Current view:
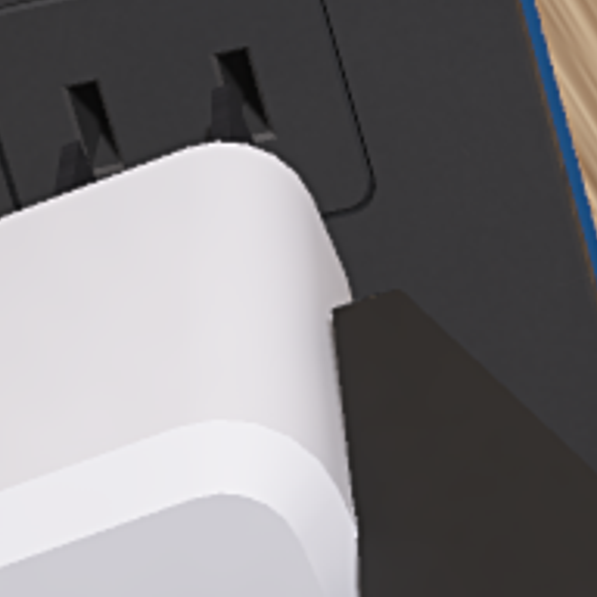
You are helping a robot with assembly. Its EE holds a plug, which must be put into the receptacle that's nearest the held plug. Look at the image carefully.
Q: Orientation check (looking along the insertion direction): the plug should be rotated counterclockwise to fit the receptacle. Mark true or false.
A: False

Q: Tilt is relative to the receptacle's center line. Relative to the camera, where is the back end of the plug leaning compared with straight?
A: Toward the camera

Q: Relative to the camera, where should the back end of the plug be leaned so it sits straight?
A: Away from the camera

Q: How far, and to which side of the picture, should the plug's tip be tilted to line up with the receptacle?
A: 3.3° to the right
